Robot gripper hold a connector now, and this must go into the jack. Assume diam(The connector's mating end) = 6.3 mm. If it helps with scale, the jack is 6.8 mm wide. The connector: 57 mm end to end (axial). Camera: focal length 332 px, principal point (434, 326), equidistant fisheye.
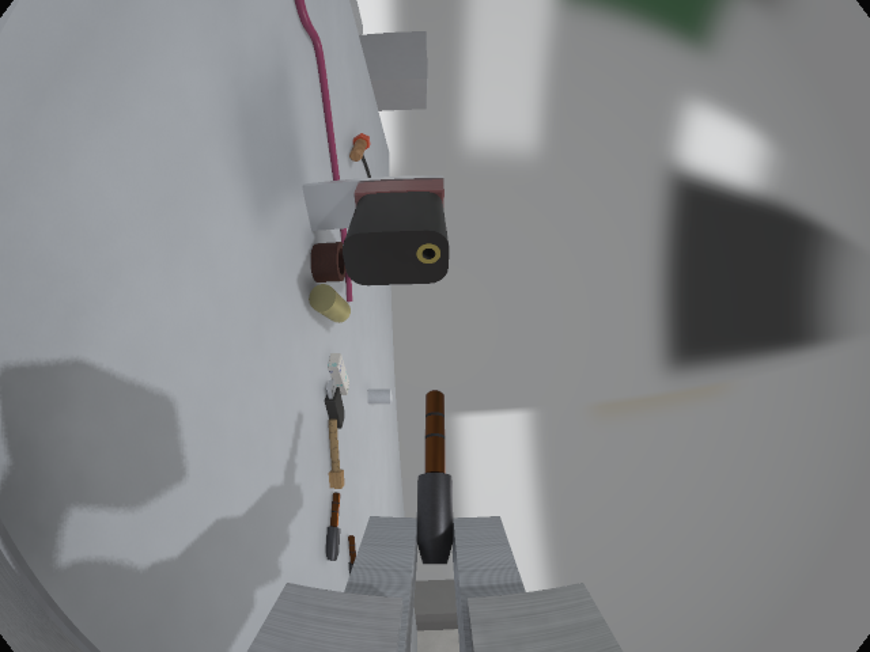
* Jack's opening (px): (428, 253)
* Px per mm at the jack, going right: 2.0
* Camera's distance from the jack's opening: 16.5 cm
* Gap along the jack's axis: 76.3 mm

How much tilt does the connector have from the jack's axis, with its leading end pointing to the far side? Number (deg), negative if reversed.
-2

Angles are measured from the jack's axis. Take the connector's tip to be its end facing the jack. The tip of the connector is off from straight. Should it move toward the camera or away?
away
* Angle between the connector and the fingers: 48°
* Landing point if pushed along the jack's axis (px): (428, 262)

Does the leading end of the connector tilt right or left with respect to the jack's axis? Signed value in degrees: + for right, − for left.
2

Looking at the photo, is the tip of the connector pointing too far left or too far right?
It's pointing too far right.

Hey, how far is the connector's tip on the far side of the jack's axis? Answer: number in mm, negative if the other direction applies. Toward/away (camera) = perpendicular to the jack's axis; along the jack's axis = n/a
5.5

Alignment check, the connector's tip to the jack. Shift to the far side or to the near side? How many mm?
5.5 mm to the near side
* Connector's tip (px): (435, 393)
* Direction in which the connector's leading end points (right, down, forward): [0.00, -0.74, 0.67]
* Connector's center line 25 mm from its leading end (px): (435, 462)
